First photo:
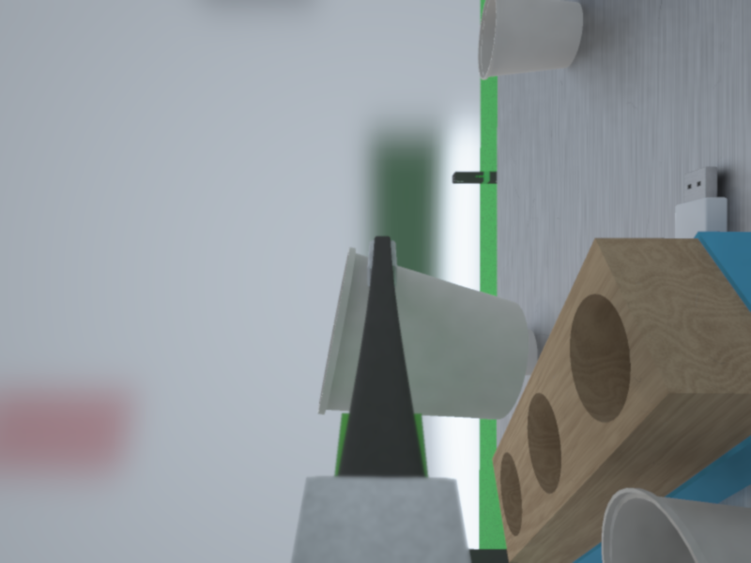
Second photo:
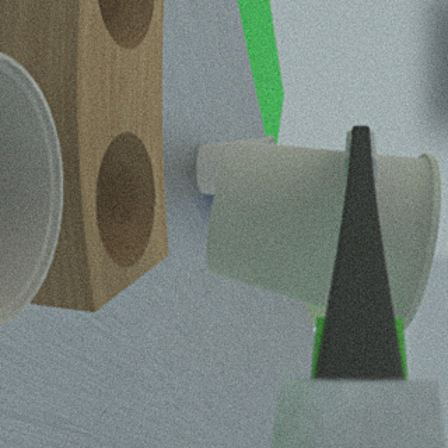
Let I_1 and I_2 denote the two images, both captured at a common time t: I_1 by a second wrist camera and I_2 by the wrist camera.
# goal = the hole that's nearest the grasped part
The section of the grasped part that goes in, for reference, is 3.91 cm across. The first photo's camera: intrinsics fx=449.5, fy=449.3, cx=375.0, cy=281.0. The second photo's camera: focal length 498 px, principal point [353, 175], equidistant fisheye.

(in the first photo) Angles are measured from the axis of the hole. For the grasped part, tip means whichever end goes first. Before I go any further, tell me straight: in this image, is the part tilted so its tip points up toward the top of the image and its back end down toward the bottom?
No

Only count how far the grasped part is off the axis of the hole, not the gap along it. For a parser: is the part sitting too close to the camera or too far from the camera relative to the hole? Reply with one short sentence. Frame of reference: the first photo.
It is too close to the camera.

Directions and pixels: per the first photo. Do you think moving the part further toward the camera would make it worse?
Yes

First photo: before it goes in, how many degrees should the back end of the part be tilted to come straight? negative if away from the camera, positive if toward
-8°

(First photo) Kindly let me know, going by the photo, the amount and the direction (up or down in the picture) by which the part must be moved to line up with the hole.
Up, 1 mm
